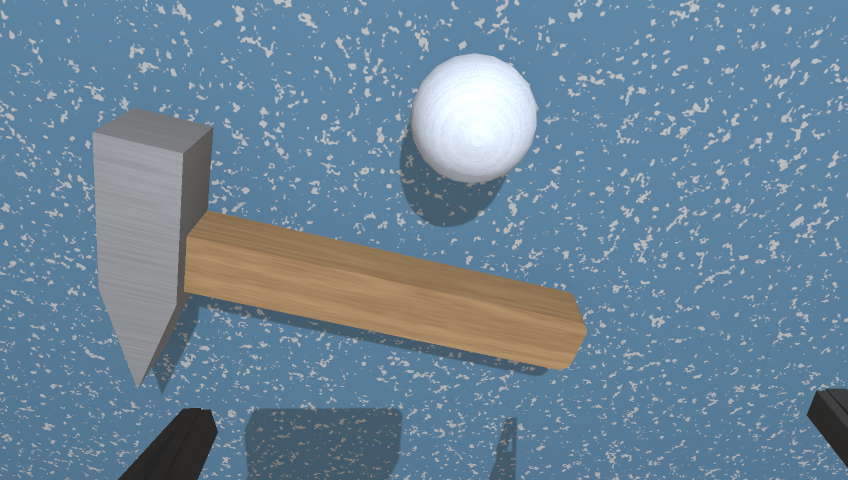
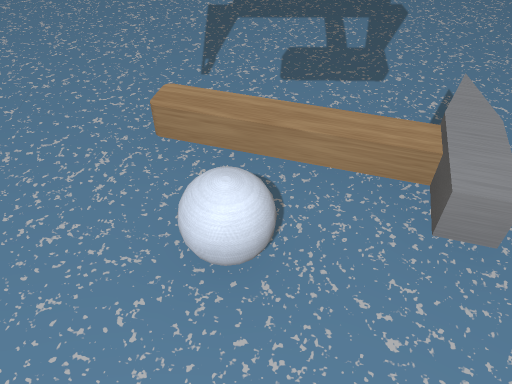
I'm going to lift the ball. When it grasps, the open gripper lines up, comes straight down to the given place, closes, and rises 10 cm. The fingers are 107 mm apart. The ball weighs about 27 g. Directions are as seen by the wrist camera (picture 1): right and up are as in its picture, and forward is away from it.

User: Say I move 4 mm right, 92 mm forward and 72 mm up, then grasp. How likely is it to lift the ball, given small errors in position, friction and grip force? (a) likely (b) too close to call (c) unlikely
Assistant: a

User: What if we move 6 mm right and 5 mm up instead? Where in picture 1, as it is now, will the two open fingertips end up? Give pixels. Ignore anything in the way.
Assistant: (250, 391) and (845, 373)
